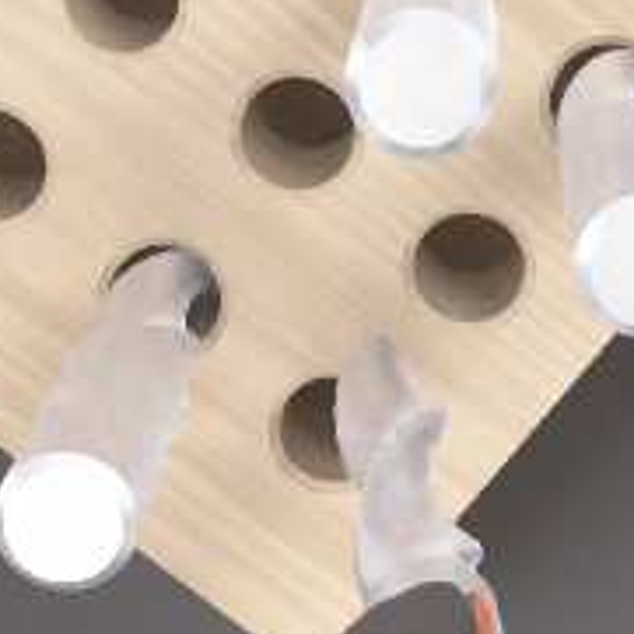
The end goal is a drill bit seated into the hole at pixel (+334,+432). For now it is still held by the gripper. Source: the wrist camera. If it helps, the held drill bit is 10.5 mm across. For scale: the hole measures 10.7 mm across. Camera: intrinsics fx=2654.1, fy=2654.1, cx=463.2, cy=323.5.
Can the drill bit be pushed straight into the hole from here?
No. Swing the drill bit's rear end 7 deg left and 6 deg to the near side, pivoting on its leading end. Move the drill bit 4.0 mm left and 7.3 mm to the far side. Then guide it straight in.
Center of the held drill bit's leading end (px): [385, 376]
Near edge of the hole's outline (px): [341, 379]
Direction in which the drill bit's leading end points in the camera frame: [-0.10, -0.38, 0.92]
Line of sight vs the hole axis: 18 deg
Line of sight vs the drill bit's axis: 24 deg
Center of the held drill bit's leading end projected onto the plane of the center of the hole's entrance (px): [386, 365]
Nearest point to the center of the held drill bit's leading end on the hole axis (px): [332, 443]
